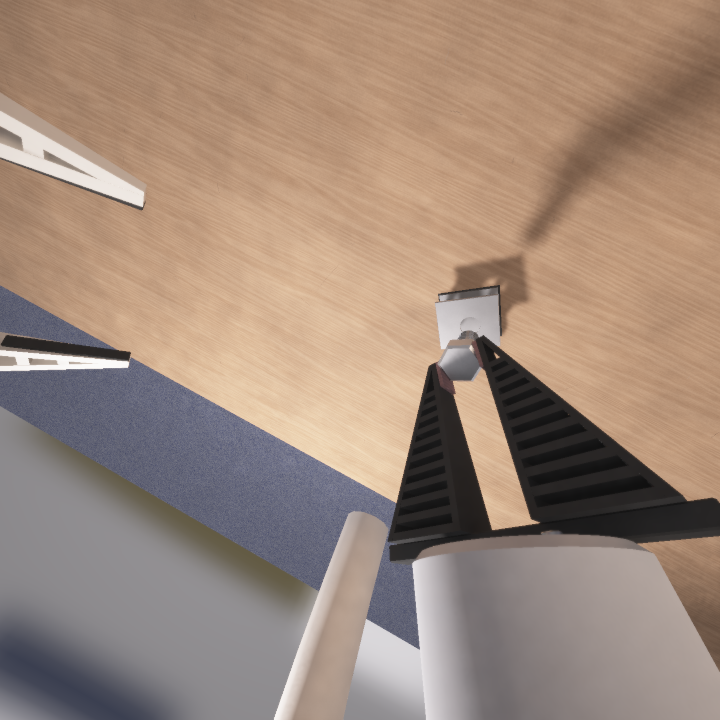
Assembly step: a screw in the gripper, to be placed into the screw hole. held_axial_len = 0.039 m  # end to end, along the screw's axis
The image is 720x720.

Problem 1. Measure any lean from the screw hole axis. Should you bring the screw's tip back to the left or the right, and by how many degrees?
The left, 2.4°

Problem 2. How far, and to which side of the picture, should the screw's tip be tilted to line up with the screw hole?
2.4° to the left

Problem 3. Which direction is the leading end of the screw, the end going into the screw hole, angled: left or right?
right

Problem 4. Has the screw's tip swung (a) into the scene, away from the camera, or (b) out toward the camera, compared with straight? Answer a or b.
a

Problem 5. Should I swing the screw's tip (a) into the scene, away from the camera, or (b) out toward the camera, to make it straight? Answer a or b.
b

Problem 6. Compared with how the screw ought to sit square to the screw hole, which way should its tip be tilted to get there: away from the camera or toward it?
Toward it
